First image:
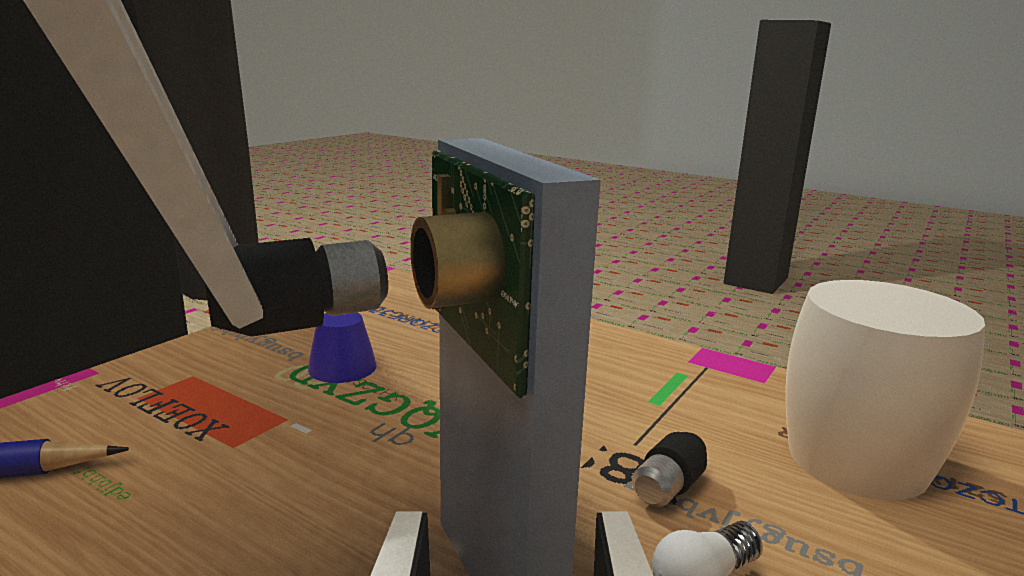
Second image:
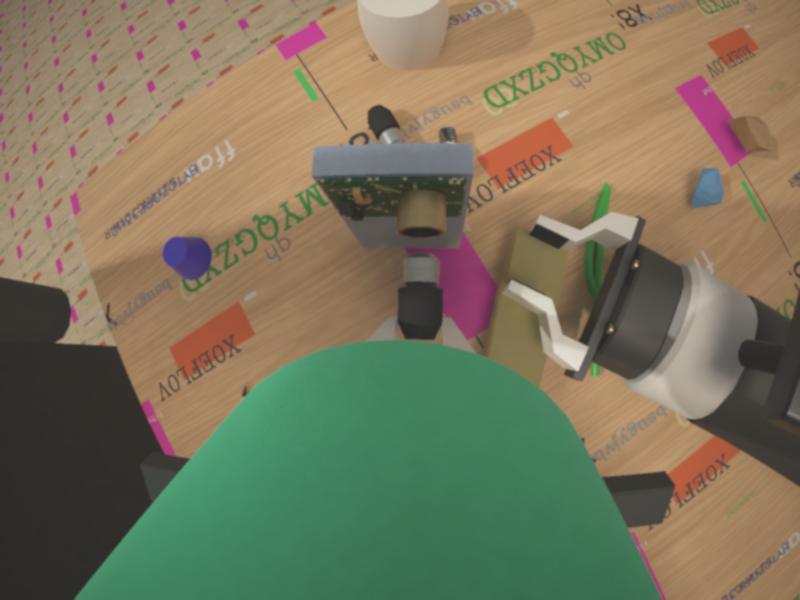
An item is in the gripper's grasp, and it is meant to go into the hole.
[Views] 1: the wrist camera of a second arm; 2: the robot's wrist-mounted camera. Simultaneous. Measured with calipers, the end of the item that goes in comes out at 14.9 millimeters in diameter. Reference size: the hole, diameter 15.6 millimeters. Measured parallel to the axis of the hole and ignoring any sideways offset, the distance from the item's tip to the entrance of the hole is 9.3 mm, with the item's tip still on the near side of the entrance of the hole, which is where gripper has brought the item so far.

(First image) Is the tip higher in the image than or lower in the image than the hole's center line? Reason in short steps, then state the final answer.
Tip at x=381, y=273, hole at x=423, y=263
Gap along the axis ≈ 9.3 mm
Pushed straight in, it lands at x=423, y=269
Its miss has a component of 6.0 px down in the image
Scale that way ≈ 4.58 px/mm
Offset = 6.0 / 4.58 = 1.3 mm
Answer: lower
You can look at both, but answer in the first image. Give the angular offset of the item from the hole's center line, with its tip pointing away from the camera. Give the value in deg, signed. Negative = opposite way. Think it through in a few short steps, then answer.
If it were straight, the item would be seen about 77° from end-on
It's seen about 77° from end-on
Its rear end leans 77 - 77 = 0°
Answer: 0
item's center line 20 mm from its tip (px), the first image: x=284, y=285
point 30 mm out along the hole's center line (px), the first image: x=280, y=278
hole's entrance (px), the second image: x=421, y=232
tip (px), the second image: x=421, y=255
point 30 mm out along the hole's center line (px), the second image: x=420, y=304
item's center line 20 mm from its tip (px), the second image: x=420, y=303
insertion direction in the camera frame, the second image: [0.03, -0.99, 0.11]
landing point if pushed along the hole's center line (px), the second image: x=421, y=233
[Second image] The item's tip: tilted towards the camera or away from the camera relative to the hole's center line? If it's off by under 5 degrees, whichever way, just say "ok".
ok
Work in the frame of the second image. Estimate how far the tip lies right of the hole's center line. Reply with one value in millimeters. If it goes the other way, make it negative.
0.1
